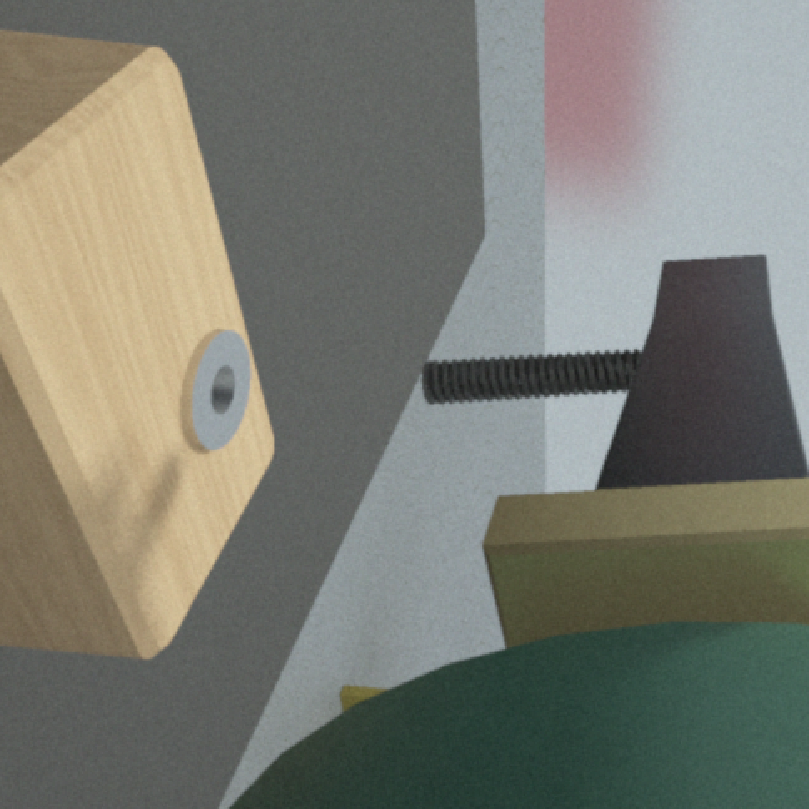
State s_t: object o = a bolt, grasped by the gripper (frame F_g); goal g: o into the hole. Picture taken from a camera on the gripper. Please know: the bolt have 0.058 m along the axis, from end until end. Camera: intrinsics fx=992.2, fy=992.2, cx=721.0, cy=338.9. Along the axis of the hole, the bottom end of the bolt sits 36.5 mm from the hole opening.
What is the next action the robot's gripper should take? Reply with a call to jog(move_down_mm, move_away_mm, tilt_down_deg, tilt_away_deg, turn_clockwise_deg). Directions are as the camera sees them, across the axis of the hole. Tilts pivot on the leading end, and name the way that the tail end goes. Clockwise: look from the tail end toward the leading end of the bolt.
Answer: jog(4.8, 4.3, 9, 4, 0)
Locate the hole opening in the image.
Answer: (223, 389)
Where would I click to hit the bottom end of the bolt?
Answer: (428, 382)
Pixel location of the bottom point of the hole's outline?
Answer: (219, 414)
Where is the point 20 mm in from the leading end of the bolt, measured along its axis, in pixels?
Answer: (543, 375)
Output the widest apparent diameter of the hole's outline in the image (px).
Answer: 50
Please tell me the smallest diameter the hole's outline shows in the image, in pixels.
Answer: 23
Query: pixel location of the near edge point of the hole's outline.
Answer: (211, 389)
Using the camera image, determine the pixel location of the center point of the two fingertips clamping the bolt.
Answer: (721, 349)
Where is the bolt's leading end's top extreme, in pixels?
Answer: (427, 360)
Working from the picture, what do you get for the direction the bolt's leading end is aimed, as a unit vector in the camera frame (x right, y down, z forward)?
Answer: [-1.00, 0.06, 0.03]
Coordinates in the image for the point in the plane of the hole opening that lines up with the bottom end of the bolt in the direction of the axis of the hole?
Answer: (215, 361)
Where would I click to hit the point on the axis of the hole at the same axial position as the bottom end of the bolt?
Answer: (431, 410)
